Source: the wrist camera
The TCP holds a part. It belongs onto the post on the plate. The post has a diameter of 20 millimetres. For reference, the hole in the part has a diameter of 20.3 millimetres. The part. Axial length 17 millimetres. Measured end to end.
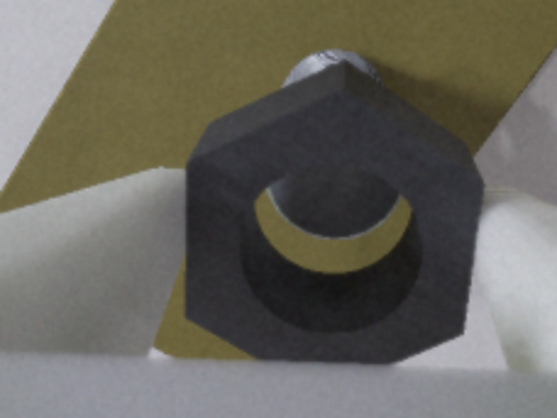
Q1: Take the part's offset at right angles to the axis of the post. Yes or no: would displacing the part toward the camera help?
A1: Yes
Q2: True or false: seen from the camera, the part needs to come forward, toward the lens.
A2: True
